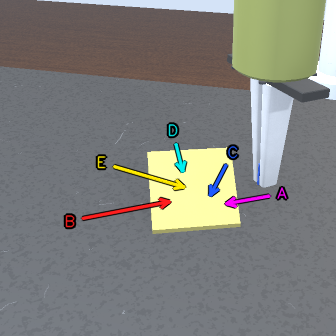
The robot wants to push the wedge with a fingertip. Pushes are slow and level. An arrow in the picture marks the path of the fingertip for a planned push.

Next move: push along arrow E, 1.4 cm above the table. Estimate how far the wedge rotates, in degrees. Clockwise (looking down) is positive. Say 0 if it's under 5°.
-19
